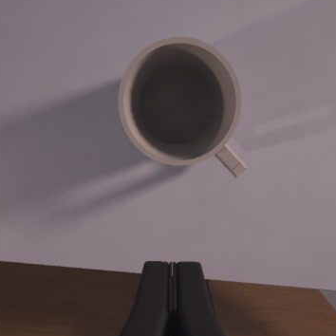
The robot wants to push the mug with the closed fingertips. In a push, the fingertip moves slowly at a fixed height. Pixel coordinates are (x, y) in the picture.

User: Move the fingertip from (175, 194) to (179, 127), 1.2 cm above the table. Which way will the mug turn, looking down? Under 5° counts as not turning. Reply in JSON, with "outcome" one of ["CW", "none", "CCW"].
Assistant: {"outcome": "none"}
